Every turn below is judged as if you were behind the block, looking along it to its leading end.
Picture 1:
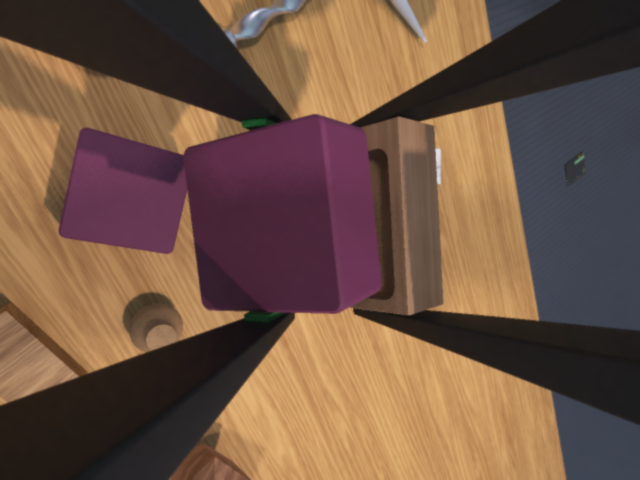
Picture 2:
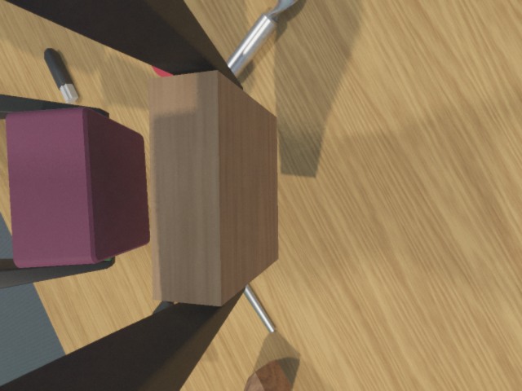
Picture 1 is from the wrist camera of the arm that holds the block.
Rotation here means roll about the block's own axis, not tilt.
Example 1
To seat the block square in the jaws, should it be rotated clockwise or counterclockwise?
Clockwise
